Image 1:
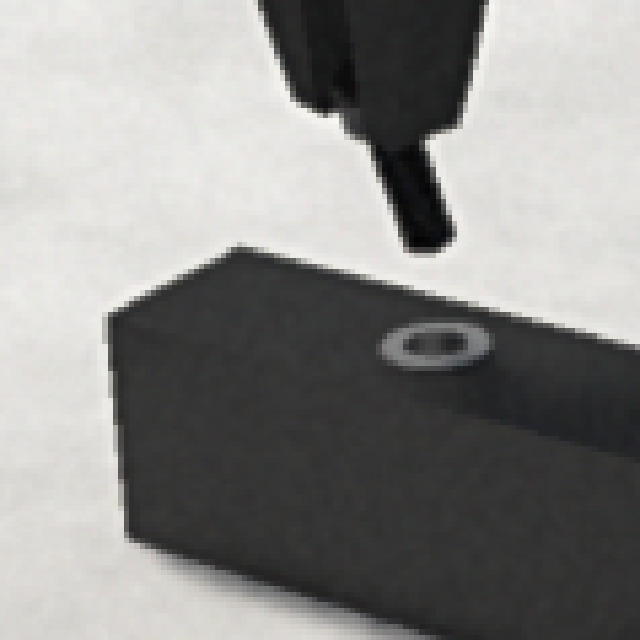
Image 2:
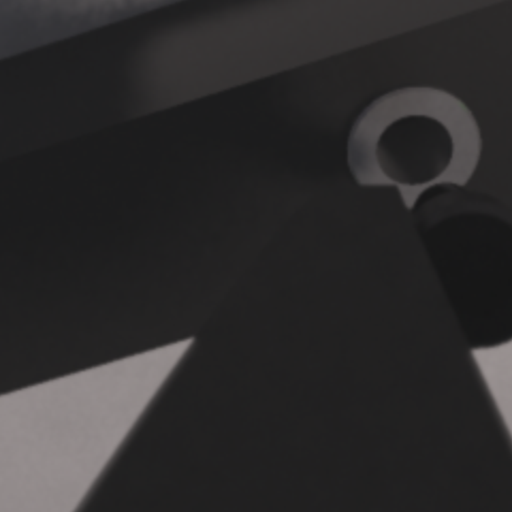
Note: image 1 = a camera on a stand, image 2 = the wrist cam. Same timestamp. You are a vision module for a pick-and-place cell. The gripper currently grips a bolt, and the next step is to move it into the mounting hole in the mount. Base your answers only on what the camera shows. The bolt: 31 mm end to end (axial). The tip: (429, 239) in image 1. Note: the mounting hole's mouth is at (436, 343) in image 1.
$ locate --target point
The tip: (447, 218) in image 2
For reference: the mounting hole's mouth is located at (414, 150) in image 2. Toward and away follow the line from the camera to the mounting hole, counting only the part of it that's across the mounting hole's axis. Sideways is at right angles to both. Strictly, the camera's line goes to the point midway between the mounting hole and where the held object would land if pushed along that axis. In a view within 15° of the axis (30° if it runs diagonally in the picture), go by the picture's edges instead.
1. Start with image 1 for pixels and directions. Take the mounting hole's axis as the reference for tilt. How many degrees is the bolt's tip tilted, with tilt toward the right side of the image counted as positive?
11.8°
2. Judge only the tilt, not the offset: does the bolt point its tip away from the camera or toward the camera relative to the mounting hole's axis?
away
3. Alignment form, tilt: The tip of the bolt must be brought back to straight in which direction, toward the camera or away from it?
The tip must be brought back 17.9° toward the camera.
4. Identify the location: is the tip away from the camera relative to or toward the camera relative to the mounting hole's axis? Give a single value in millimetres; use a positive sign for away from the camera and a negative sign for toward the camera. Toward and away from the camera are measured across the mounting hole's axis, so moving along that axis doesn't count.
0.6
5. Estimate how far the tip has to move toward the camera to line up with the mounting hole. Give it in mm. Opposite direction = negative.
0.6
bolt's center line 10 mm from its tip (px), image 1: (411, 186)
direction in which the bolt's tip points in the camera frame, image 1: [0.32, 0.74, 0.60]
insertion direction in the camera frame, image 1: [0.10, 0.93, 0.36]
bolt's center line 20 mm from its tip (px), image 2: (462, 252)
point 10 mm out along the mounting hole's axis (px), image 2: (431, 189)
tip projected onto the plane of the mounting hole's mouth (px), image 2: (418, 153)
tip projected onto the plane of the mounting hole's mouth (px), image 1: (437, 341)
